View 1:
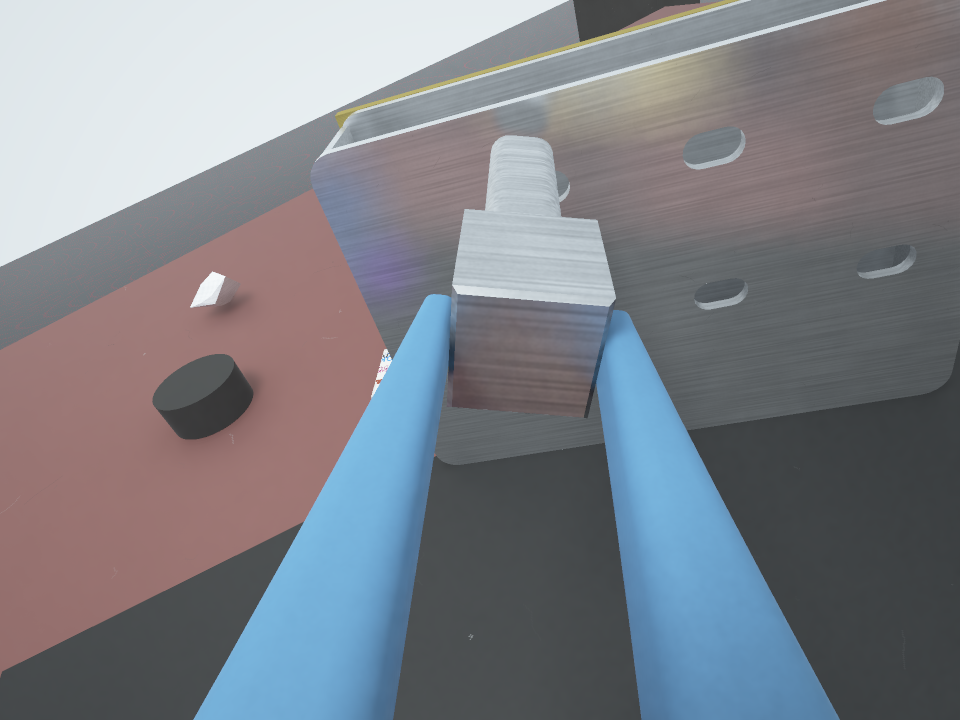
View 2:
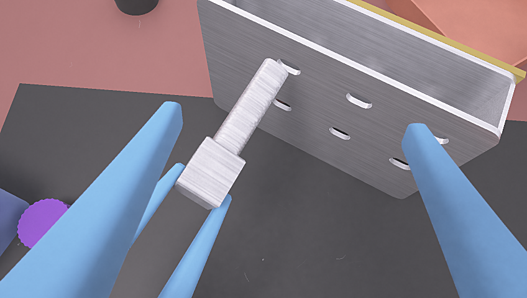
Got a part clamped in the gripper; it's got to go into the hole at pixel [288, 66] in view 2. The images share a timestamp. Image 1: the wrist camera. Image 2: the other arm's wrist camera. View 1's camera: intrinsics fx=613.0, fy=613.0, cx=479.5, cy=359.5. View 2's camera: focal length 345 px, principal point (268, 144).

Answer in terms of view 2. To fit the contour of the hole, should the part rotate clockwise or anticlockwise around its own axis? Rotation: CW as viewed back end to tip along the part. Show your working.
Across its tip, its midline runs from (265, 59) to (287, 76)
Matched to the hole, that would run from (264, 62) to (288, 73)
So it's rolled about 19° clockwise
Answer: Anticlockwise
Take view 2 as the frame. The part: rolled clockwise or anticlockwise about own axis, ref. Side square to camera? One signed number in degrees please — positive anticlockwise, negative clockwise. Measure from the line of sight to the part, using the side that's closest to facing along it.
-5
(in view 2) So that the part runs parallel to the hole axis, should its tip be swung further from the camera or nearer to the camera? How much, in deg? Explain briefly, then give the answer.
Tip at (276, 67)
50 mm back along its center line: (238, 127)
If it were straight, that would be at (238, 126)
The difference has a component of 0.2 px nearer to the camera
At about 0.6 px/mm, that's 0.2 / 0.6 = 0.3 mm
Its back end leans asin(0.3 / 50) = 0° that way
Answer: 0°
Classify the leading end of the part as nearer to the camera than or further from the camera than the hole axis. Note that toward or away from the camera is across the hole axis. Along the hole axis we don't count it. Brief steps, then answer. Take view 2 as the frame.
View 2: tip at (276, 67), hole at (288, 66)
View 1: tip at (521, 155), hole at (541, 190)
Let g be the gap along the axis, d the offset away from view 2's camera, and s the offset to the right in view 2
s ≈ -6.8 mm
In view 2 it looks 4.8 mm out along the axis: 0.83 g + 0.56 d + 0.01 s = 4.8
In view 1 it looks -10.6 mm out along the axis: 0.38 g + 0.92 d + 0.08 s = -10.6
Solving: g = 18.4 mm, d = -18.5 mm
Answer: Nearer
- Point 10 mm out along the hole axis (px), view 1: (542, 202)
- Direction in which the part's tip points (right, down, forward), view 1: [0.05, -0.61, 0.79]
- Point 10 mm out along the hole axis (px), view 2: (282, 76)
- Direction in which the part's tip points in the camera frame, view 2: [0.47, -0.80, 0.37]
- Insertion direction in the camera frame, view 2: [0.47, -0.80, 0.36]
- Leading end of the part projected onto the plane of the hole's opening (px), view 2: (288, 48)
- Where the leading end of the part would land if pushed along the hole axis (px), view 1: (521, 134)
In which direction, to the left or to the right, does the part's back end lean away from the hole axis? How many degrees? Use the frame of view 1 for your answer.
0°
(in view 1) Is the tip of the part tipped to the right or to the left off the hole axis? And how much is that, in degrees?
0°
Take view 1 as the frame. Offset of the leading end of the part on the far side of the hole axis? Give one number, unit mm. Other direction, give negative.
-19.0
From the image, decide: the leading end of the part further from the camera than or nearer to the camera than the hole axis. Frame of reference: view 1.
Nearer
